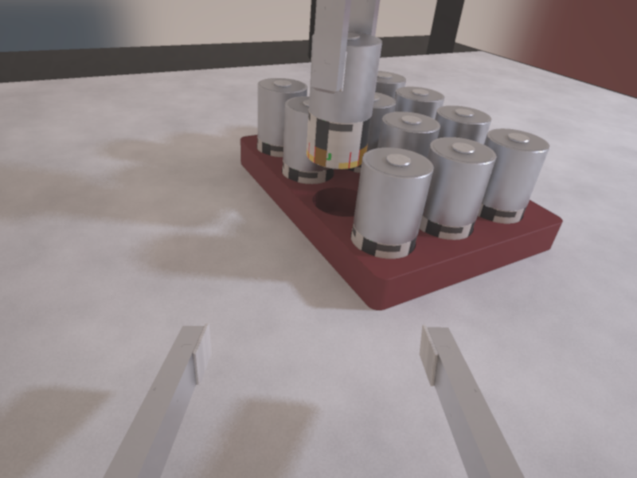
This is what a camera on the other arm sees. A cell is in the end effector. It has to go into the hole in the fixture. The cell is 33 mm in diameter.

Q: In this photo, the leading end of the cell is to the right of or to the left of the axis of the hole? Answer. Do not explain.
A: Left
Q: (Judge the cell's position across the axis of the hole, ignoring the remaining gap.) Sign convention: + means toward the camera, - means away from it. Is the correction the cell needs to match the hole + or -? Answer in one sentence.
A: The correction is +.
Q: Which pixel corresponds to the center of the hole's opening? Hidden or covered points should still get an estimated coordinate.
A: (341, 201)
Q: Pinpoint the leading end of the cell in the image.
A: (336, 155)
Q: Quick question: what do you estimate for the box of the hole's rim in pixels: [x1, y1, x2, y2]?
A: [312, 187, 370, 216]
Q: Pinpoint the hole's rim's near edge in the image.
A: (340, 216)
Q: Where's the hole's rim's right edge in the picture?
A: (370, 204)
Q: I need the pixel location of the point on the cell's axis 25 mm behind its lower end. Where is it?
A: (340, 111)
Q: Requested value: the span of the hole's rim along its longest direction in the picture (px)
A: 58 px
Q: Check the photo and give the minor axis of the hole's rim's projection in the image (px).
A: 29 px
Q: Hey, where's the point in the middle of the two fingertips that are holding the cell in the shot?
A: (342, 80)
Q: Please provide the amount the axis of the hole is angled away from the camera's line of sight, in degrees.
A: 61°
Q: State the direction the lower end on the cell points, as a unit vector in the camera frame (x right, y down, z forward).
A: [-0.07, 0.81, 0.59]
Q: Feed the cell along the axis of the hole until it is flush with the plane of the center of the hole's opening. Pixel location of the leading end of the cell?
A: (331, 198)
